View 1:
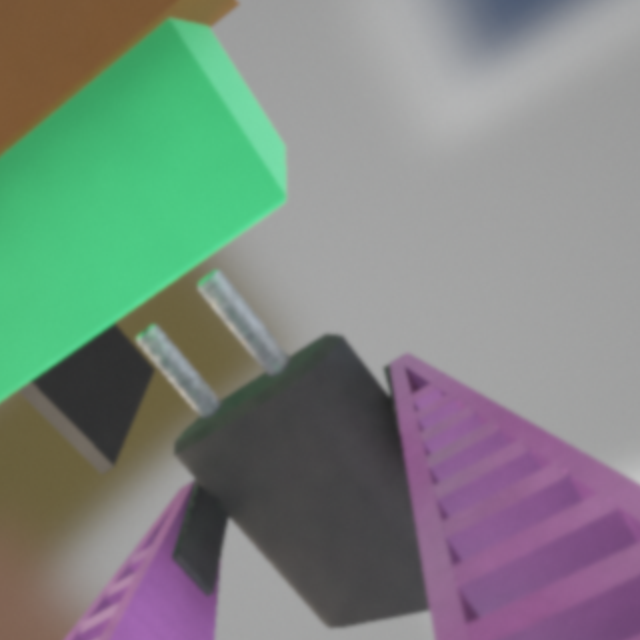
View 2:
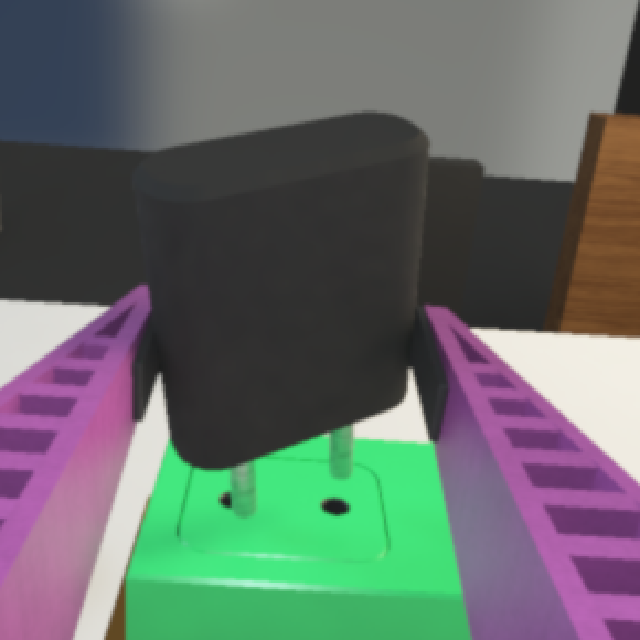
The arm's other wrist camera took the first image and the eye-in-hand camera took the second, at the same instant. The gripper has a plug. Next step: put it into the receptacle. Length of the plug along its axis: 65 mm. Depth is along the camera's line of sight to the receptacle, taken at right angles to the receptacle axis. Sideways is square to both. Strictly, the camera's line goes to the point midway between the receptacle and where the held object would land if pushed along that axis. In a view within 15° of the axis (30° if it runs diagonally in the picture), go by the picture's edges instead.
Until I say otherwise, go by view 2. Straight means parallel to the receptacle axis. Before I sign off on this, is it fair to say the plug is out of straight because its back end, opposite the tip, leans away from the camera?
No
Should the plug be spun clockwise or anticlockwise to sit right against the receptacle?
clockwise
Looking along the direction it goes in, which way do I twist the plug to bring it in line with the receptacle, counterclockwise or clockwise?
Twist it 27° clockwise.
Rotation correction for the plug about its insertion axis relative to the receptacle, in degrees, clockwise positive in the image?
+27
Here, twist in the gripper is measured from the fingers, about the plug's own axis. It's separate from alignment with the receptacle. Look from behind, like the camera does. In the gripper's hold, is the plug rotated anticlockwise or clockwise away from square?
It's rotated anticlockwise by 28 degrees.
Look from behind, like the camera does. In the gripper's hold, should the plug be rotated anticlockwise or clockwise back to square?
It should be rotated clockwise by 28 degrees.
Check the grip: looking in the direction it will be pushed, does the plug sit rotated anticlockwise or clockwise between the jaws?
It sits rotated anticlockwise between the jaws.
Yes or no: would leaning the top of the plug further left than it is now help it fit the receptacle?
no
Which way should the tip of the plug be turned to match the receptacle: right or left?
Left
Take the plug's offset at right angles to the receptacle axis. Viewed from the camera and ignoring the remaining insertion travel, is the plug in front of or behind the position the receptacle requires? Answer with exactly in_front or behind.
in_front
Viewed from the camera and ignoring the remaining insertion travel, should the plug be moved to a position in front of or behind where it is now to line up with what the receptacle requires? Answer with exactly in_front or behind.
behind
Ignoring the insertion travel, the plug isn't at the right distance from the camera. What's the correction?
Move it farther from the camera.
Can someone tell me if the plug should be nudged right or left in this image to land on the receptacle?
It should be nudged left.
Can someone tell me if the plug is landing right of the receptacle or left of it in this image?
It's landing right of it.
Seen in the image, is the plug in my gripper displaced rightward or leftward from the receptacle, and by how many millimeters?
Rightward, 2 mm
